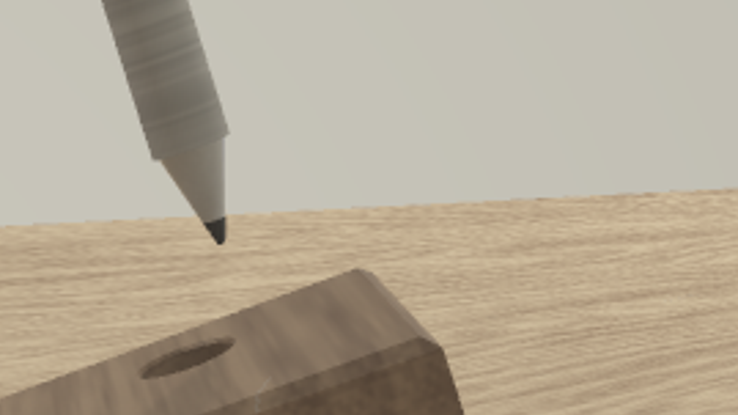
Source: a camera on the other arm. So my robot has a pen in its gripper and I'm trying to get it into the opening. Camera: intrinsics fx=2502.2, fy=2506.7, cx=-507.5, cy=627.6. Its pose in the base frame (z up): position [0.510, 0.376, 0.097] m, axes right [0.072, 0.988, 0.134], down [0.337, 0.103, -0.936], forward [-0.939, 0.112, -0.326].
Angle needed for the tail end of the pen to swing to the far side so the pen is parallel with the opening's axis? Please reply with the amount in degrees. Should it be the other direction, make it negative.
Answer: -3.8
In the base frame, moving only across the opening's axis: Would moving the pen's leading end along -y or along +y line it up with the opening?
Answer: -y
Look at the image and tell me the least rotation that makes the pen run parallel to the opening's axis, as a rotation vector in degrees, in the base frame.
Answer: [2, 3, 2]
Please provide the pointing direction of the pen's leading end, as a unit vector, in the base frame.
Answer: [0.18, 0.46, -0.87]
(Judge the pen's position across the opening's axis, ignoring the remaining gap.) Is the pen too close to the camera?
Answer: No.
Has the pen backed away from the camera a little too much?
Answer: Yes
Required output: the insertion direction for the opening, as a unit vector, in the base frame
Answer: [0.13, 0.50, -0.86]
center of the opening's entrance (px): [185, 357]
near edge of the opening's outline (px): [188, 368]
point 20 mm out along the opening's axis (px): [119, 170]
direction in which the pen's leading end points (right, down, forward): [0.35, 0.92, 0.16]
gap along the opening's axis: 8 mm
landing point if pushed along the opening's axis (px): [247, 317]
